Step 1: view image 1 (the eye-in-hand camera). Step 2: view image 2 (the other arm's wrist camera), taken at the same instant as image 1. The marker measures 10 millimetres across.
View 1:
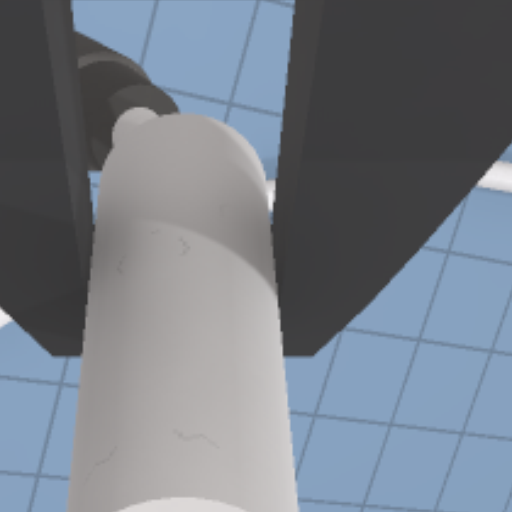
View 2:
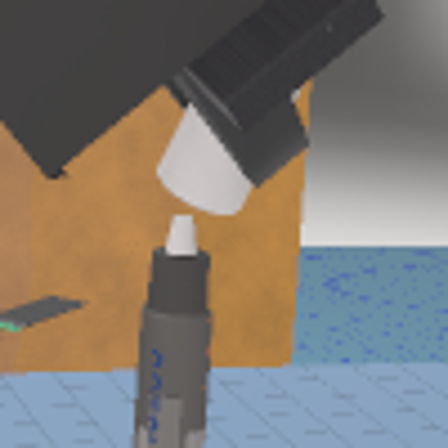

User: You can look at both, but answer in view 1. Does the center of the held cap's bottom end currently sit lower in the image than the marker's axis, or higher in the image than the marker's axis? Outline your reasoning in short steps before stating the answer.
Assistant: Leading end at (182, 191), marker at (162, 150)
Gap along the axis ≈ 4.0 mm
Pushed straight on, it lands at (165, 179)
Its miss has a component of 30.0 px down in the image
Scale that way ≈ 11.25 px/mm
Offset = 30.0 / 11.25 = 2.7 mm
So: lower

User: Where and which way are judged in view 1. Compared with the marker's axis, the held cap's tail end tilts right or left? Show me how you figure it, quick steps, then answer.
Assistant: Leading end at (182, 191)
30 mm back along its center line: (182, 377)
If it were straight, that would be at (350, 301)
The difference has a component of 150.4 px left
At about 12.89 px/mm, that's 150.4 / 12.89 = 11.7 mm
Its tail end leans asin(11.7 / 30) = 23° that way, so its leading end points right
So: left

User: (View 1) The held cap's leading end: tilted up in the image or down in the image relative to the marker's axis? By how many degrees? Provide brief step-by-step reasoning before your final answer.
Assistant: Leading end at (182, 191)
30 mm back along its center line: (182, 377)
If it were straight, that would be at (350, 301)
The difference has a component of 66.4 px down in the image
At about 13.28 px/mm, that's 66.4 / 13.28 = 5.0 mm
Its tail end leans asin(5.0 / 30) = 10° that way, so its leading end points up in the image
So: 10° up

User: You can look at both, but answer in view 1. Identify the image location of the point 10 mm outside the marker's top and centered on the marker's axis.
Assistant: (209, 178)

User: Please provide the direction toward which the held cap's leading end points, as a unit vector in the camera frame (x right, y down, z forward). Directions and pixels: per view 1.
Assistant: [0.01, -0.61, 0.79]

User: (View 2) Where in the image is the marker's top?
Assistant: (183, 216)

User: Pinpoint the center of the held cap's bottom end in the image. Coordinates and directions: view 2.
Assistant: (198, 189)

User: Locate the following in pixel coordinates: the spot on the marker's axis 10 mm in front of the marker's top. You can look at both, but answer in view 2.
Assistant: (187, 153)

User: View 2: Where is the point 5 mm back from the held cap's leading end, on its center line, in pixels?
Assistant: (211, 163)

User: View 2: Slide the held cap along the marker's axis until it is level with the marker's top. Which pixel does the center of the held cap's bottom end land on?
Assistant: (196, 214)

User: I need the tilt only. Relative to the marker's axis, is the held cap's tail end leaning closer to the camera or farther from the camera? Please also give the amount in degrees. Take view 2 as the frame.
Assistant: 14° closer

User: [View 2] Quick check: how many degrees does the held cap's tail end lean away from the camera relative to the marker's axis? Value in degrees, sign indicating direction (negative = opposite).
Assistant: -14
